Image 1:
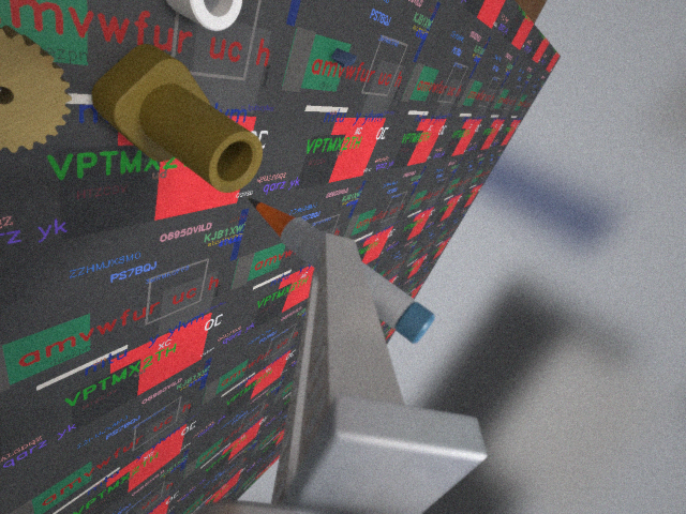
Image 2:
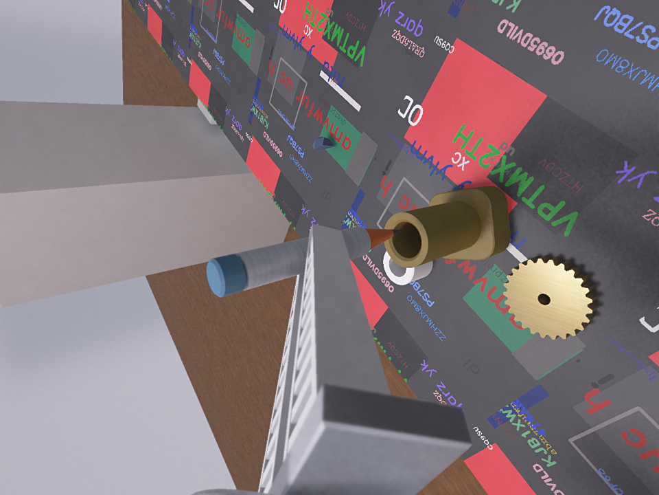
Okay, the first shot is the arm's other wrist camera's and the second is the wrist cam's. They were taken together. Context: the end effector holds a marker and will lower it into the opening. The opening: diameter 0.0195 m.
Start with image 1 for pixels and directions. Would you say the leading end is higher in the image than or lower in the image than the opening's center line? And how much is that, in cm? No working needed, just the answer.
0.95 cm lower
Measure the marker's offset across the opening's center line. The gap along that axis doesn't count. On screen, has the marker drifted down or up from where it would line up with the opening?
Down
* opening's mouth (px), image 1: (237, 163)
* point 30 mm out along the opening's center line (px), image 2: (363, 252)
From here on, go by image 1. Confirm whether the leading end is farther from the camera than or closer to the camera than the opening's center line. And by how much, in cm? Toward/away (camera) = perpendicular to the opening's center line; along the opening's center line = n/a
0.51 cm farther
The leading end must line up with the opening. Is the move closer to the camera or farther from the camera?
closer
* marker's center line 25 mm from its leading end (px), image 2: (362, 240)
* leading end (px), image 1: (249, 198)
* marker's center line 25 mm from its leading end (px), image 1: (289, 228)
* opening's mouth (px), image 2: (404, 240)
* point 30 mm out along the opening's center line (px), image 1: (285, 197)
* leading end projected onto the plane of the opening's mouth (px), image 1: (231, 185)
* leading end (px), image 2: (399, 231)
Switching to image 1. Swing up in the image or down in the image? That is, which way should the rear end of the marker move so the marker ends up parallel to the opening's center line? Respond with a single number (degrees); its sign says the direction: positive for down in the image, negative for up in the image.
0
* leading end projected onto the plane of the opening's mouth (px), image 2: (415, 226)
